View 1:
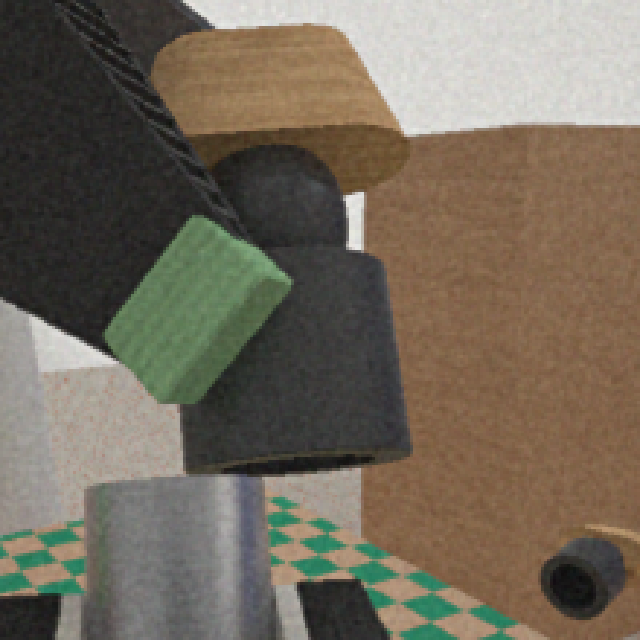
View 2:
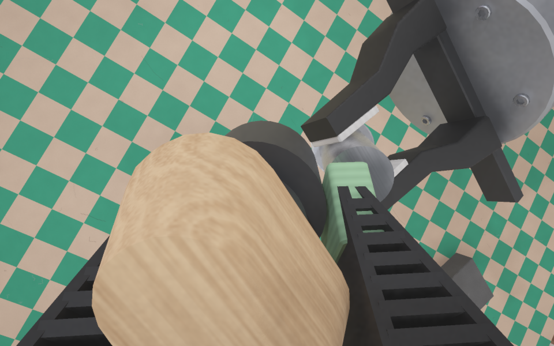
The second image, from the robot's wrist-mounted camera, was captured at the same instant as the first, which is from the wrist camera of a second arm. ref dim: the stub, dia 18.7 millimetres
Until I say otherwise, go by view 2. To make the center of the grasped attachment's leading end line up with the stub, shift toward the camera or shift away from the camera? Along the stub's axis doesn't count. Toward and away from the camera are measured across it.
away

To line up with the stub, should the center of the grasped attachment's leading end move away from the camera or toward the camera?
away

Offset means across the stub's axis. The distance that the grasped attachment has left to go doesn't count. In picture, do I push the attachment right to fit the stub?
Yes

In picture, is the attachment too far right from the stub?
No

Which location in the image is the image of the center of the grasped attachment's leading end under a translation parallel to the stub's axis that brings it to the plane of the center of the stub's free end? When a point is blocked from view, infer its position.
[265, 170]

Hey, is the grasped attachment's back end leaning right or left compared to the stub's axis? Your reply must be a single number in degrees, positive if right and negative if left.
0.9

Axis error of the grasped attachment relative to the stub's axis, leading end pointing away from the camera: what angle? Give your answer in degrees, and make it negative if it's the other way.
-1.1

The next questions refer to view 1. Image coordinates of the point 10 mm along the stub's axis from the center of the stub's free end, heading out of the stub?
[169, 391]

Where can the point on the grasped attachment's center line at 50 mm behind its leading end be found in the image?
[258, 122]

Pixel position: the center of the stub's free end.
[174, 485]

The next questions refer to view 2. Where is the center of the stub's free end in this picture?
[360, 178]

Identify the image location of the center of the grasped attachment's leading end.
[263, 174]

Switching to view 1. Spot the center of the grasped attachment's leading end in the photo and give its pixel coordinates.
[297, 465]

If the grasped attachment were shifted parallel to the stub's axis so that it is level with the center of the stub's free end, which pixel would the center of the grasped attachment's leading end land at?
[299, 495]

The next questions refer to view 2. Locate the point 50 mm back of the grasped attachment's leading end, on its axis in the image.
[232, 292]
